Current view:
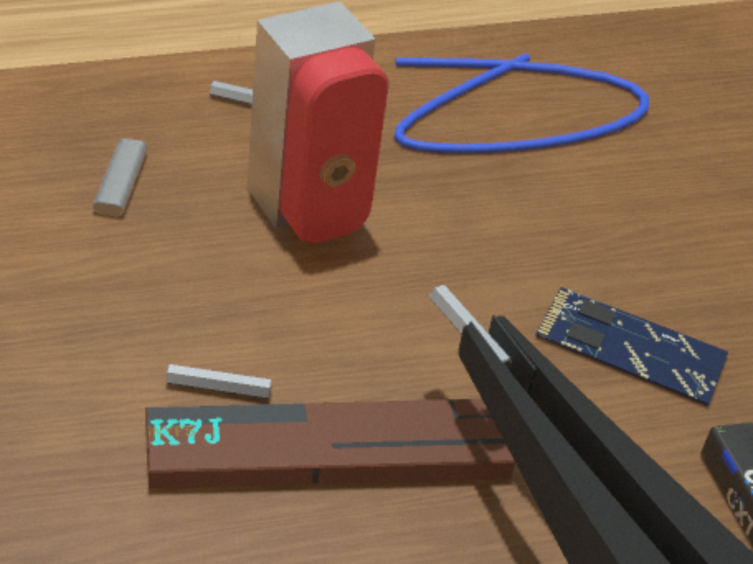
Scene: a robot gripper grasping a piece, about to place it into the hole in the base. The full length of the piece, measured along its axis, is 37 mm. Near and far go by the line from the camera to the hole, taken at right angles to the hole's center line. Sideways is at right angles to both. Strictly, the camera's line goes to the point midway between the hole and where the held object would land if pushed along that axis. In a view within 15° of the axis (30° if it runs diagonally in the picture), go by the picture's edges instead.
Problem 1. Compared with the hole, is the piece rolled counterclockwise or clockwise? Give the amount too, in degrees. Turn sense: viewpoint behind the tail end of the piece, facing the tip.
Hard to tell from this view: probably between 20° clockwise and 11° counterclockwise. I'd look again from closer, or from another side.
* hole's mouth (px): (339, 173)
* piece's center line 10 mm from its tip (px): (454, 311)
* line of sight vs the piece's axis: 57°
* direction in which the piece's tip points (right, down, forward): [-0.40, -0.55, 0.73]
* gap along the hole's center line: 70.1 mm
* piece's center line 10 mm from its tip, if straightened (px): (453, 312)
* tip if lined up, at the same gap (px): (437, 295)
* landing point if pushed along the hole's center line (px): (339, 170)
